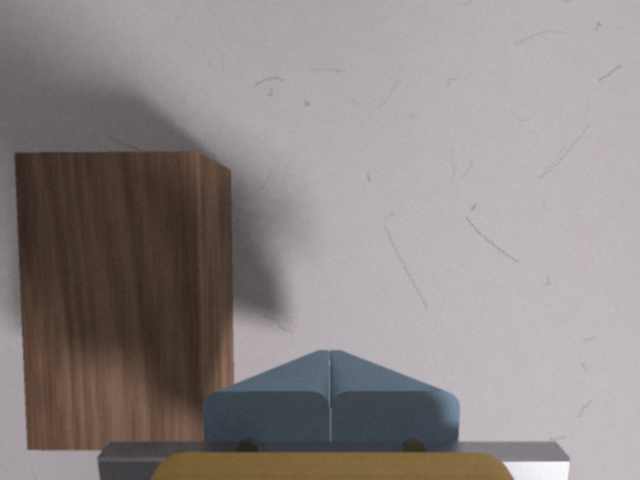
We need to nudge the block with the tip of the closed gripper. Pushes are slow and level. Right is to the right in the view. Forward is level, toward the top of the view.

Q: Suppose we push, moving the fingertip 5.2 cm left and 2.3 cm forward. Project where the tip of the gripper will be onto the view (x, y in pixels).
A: [179, 305]

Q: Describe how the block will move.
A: It slides along with almost no turn.
